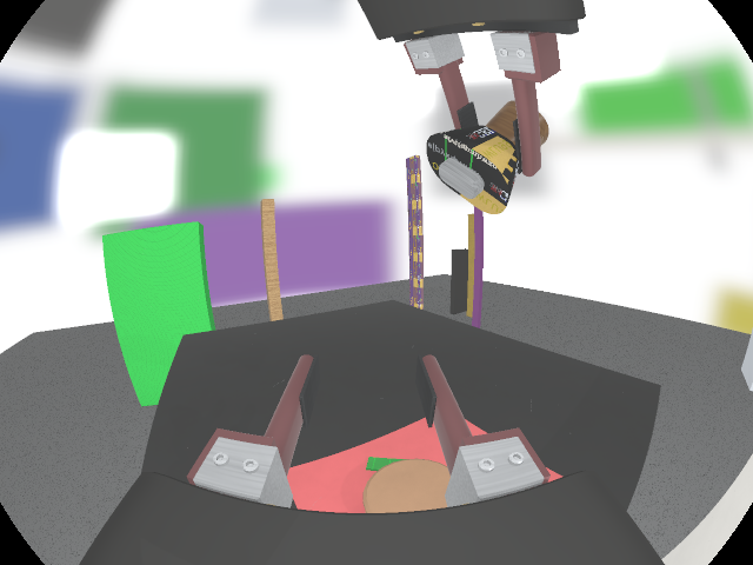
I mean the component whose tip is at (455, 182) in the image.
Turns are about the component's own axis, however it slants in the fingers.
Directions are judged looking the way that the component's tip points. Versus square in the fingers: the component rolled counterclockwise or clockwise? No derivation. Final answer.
Counterclockwise

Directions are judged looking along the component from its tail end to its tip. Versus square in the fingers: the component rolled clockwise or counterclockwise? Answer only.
Counterclockwise
